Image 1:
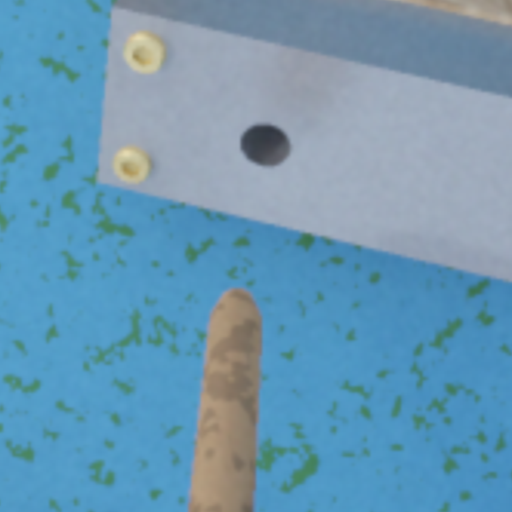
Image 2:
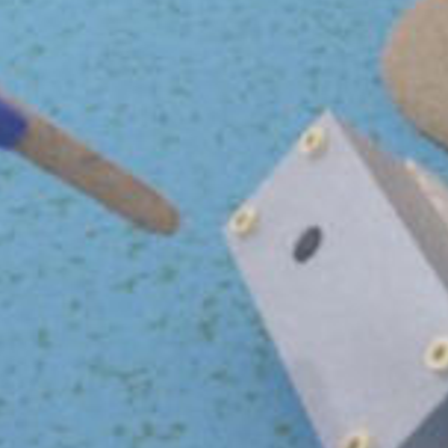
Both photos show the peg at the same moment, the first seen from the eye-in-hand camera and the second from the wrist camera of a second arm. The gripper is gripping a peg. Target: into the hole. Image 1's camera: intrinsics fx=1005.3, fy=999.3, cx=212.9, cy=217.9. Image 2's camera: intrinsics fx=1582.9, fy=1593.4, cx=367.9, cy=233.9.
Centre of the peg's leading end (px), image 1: x=237, y=300
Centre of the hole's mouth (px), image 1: x=265, y=145
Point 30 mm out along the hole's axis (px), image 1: x=226, y=275
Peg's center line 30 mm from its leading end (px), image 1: x=223, y=475
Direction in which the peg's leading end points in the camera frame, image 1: [0.07, -0.58, 0.81]
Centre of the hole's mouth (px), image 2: x=307, y=244
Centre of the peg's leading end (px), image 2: x=173, y=225
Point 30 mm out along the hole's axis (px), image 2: x=178, y=162
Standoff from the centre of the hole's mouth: 24 mm
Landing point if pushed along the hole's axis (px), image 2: x=277, y=287
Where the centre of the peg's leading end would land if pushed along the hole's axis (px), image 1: x=266, y=196
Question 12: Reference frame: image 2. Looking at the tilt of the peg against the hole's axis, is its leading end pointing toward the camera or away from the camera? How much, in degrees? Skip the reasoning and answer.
Away, 8 deg
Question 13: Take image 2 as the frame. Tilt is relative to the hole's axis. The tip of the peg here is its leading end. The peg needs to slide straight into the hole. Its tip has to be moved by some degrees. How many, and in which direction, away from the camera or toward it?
8 degrees, toward the camera.
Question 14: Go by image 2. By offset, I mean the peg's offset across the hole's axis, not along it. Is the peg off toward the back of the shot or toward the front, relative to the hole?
Toward the back
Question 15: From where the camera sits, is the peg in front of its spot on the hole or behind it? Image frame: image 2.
behind
